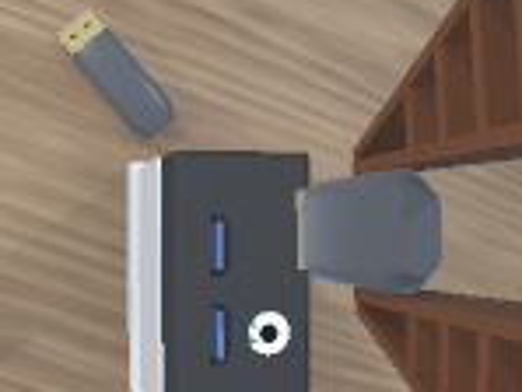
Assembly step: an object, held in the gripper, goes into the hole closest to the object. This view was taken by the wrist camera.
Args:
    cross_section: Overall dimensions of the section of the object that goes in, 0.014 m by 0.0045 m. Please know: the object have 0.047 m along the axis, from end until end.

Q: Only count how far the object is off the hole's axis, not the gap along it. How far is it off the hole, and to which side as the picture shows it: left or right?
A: 6.1 mm to the right
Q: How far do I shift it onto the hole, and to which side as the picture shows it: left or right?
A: 6.1 mm to the left
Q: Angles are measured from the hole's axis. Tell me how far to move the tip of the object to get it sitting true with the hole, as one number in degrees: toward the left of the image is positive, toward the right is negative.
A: 2°
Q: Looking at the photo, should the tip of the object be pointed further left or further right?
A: It should be pointed further left.
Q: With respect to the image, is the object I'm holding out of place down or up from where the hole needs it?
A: up
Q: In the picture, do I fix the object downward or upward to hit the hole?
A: Fix it downward in the picture.
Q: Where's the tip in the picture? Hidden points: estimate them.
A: (308, 229)
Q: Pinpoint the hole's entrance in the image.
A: (220, 245)
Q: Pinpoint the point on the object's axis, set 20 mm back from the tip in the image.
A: (346, 230)
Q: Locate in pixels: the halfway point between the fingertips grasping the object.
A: (374, 230)
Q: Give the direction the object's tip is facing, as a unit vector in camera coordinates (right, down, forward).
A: [-0.12, 0.00, 0.99]
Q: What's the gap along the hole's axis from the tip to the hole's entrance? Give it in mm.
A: Hard to tell from nearly end-on: roughly 35 to 55 mm. A side view would help.
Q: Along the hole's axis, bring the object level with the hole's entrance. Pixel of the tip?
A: (245, 228)
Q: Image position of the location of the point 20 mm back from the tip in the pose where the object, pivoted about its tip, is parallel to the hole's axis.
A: (350, 229)
